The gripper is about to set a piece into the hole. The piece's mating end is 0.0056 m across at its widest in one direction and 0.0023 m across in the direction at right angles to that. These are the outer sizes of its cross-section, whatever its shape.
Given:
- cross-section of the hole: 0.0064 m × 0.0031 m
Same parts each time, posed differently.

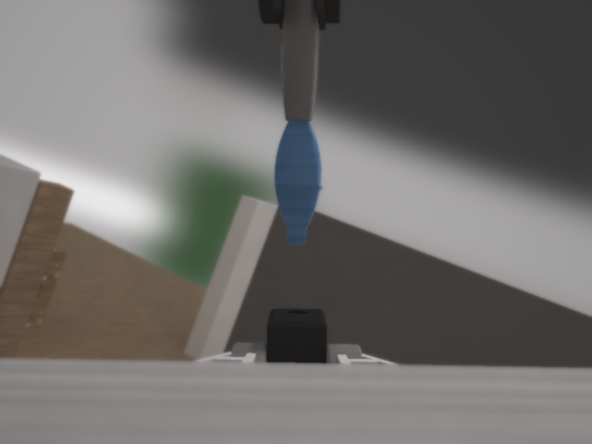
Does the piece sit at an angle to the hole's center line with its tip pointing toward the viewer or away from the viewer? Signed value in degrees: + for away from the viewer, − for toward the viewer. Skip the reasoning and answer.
0.7

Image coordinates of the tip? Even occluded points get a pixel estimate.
(296, 244)

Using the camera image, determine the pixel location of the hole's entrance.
(298, 312)

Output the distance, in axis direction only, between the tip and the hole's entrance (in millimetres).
19.6 mm

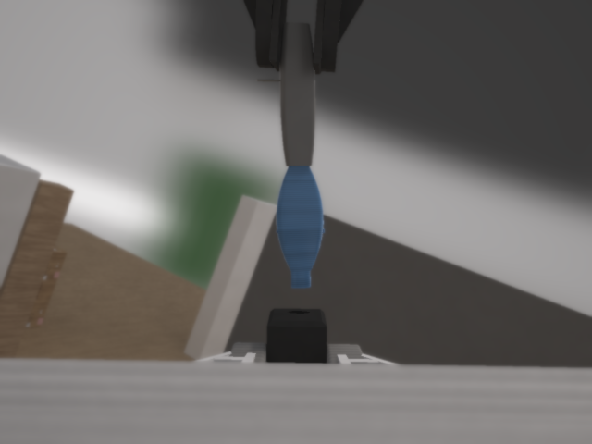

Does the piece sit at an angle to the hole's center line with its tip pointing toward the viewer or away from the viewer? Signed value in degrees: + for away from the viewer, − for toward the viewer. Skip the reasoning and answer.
-0.5

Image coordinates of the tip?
(301, 287)

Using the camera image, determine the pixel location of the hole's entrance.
(298, 312)

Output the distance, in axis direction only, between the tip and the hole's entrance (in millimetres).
7.3 mm

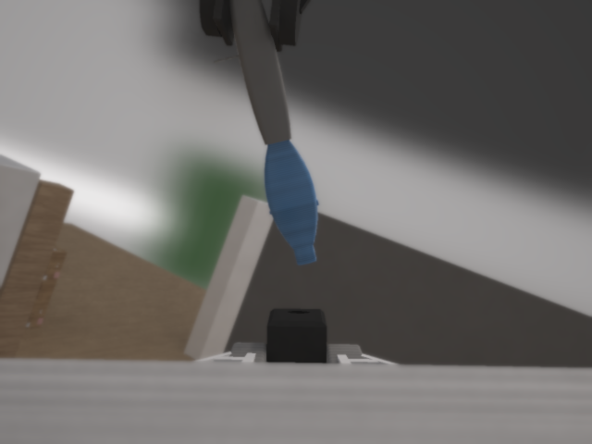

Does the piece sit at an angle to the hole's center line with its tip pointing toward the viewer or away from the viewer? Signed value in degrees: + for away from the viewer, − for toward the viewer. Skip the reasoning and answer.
9.0

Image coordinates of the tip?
(307, 262)

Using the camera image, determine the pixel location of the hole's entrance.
(298, 312)

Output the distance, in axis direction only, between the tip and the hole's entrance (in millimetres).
14.7 mm

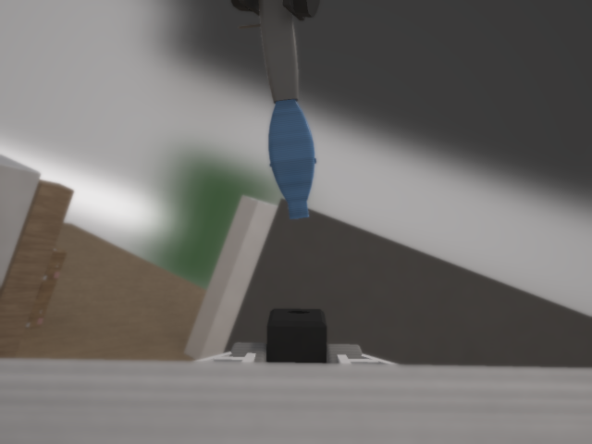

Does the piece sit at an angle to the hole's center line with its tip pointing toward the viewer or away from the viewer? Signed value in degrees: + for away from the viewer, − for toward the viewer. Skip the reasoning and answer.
-7.1

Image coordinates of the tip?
(299, 218)

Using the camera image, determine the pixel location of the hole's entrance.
(298, 312)

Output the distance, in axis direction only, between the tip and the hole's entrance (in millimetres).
26.6 mm

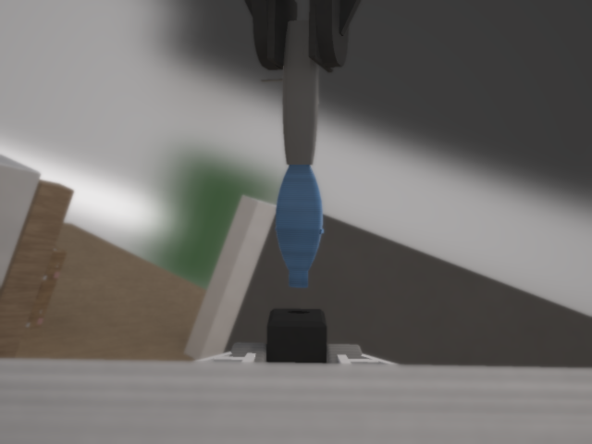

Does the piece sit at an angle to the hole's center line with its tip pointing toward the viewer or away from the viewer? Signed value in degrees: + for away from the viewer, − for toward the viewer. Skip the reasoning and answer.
0.0

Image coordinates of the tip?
(298, 286)

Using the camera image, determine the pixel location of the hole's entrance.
(298, 312)

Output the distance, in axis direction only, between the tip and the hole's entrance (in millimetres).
7.6 mm

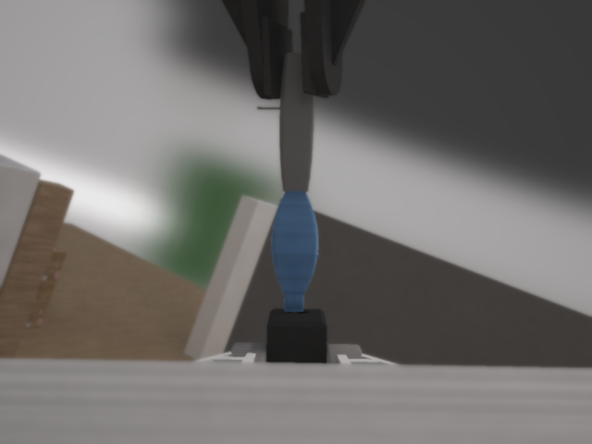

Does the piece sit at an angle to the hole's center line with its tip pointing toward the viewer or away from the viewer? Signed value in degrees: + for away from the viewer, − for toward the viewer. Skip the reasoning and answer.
-3.1

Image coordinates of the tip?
(293, 311)

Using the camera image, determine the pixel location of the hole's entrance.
(298, 312)

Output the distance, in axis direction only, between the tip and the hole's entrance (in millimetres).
0.2 mm
